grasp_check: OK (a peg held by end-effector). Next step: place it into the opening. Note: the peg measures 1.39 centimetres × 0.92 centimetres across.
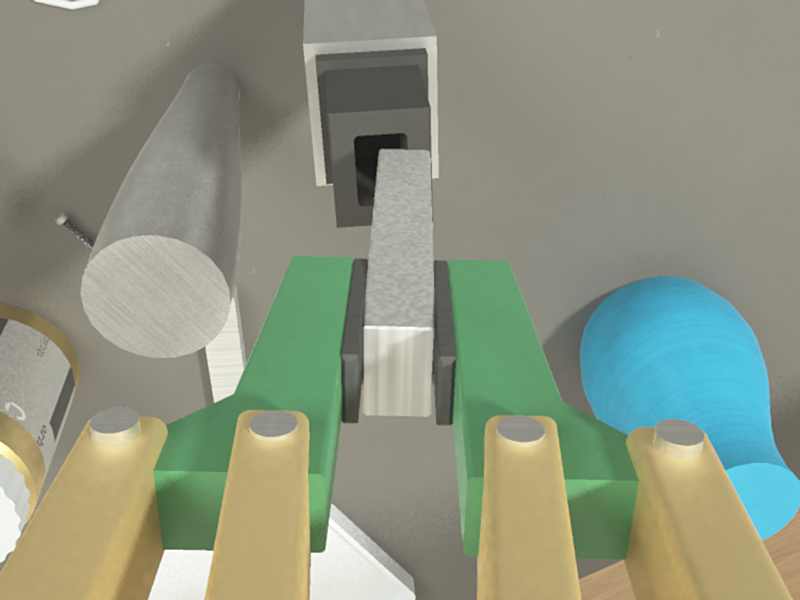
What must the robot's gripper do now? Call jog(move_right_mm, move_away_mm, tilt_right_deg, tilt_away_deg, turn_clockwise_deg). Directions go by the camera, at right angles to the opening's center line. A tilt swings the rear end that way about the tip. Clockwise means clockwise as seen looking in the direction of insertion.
jog(-3.6, 0.6, 5, 3, -3)
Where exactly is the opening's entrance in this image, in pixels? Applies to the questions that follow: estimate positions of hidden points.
(382, 170)
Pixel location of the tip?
(403, 184)
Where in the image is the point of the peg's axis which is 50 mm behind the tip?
(399, 332)
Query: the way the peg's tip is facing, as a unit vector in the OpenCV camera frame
[0.02, -0.51, 0.86]
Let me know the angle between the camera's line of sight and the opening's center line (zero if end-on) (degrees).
25 degrees
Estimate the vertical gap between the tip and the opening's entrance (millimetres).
8.9 mm
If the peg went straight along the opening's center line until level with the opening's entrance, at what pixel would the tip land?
(400, 164)
